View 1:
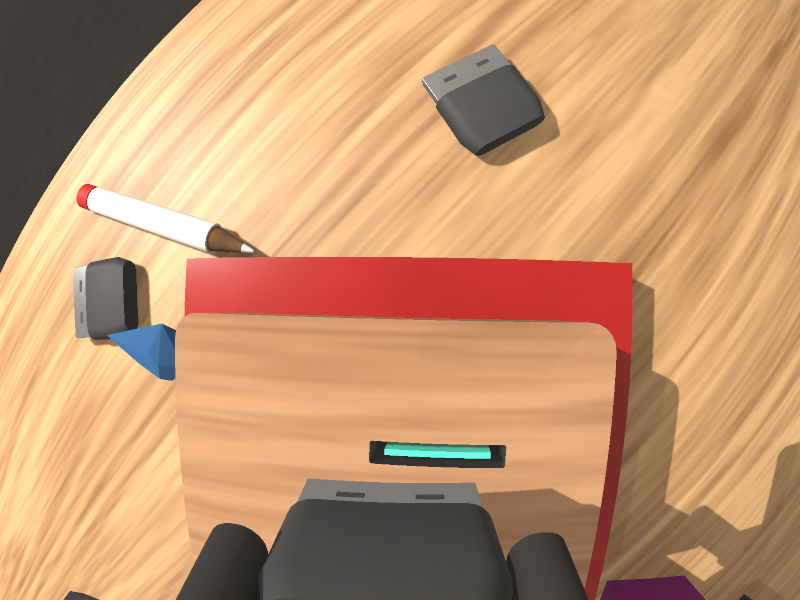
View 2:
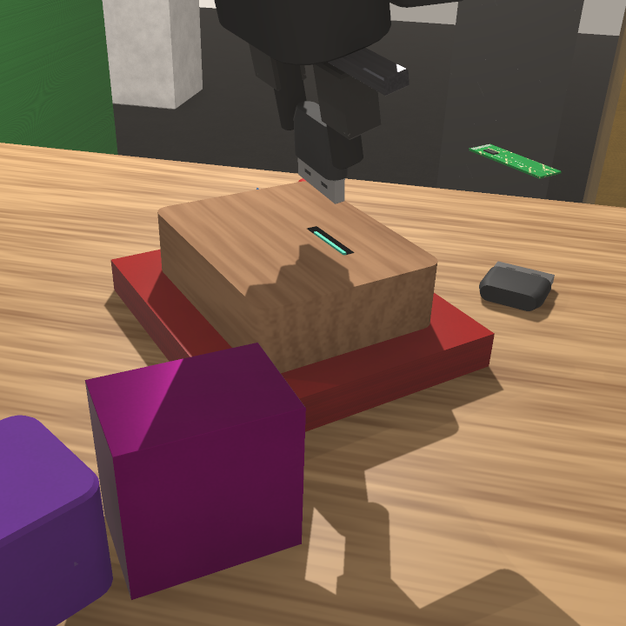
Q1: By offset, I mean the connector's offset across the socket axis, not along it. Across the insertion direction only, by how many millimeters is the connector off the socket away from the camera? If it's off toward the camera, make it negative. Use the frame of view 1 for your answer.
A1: +1.6 mm
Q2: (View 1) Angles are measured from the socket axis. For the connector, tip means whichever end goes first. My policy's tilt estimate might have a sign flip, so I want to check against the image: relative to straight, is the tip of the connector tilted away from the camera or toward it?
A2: The tip is tilted toward the camera.
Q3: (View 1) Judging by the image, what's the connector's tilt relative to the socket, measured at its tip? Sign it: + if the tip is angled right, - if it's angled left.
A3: -6°
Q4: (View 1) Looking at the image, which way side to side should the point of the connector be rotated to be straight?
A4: Right
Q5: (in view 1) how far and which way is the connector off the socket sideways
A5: 7.5 mm left
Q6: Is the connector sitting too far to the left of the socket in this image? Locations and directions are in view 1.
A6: Yes
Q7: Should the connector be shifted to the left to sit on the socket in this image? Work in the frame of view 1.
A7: No
